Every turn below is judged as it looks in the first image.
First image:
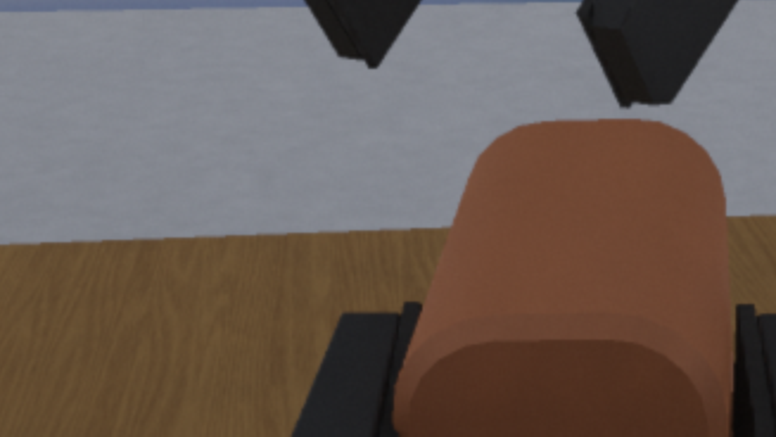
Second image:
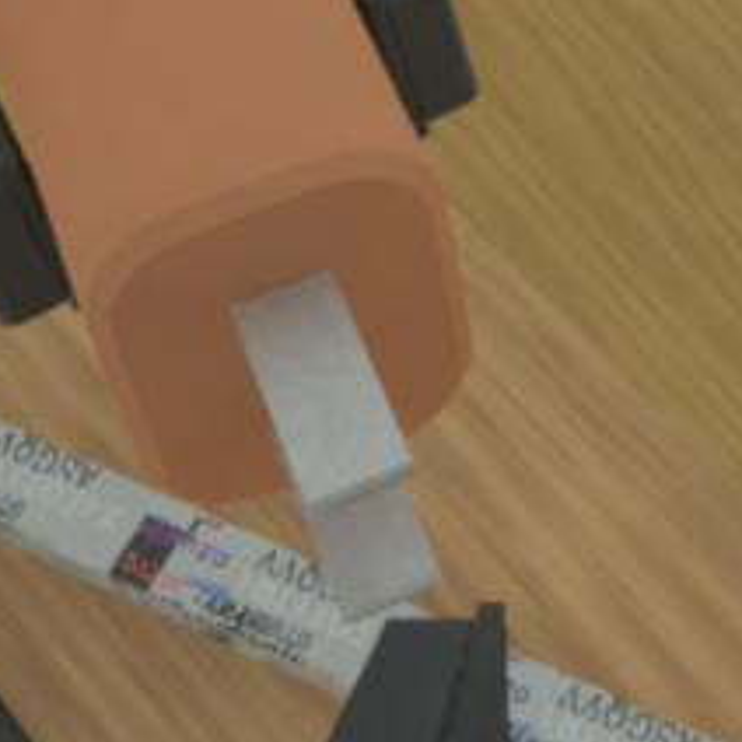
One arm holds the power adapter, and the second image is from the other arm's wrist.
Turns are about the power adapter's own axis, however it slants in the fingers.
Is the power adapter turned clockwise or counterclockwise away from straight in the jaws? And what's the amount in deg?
4° counterclockwise
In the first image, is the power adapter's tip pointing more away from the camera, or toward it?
away
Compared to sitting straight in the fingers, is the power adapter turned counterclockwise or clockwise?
counterclockwise
